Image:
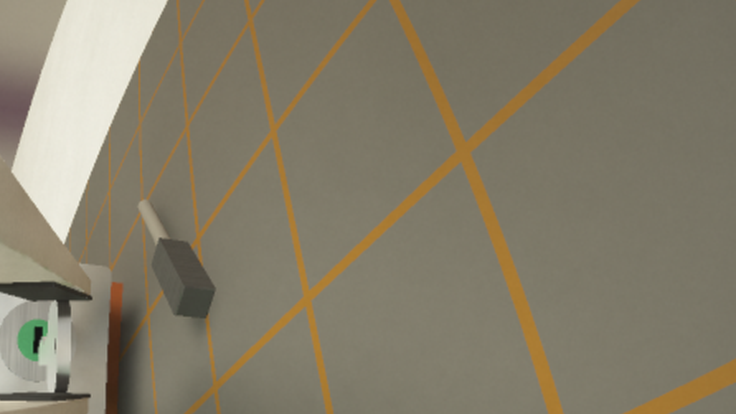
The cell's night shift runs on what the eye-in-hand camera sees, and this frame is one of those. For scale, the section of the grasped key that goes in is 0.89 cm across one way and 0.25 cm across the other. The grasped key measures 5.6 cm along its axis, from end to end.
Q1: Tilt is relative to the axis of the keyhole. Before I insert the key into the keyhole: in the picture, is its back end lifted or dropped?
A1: Dropped

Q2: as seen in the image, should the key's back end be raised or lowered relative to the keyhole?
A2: it should be raised.

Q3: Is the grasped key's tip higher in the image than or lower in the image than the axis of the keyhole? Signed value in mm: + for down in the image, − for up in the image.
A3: +5.0

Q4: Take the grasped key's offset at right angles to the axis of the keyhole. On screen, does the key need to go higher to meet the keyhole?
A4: Yes
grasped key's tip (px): (42, 351)
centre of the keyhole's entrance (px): (37, 340)
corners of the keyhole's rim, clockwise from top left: (34, 326), (43, 326), (41, 354), (32, 353)
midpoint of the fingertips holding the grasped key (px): (60, 346)
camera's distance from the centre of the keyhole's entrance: 22.4 cm

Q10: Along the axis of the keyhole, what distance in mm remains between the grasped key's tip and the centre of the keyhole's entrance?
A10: Can't tell exactly when looking along the axis: about 0 to 21 mm. A side view would settle it.
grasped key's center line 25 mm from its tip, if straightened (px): (53, 344)
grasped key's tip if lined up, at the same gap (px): (42, 336)
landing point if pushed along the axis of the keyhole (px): (37, 354)
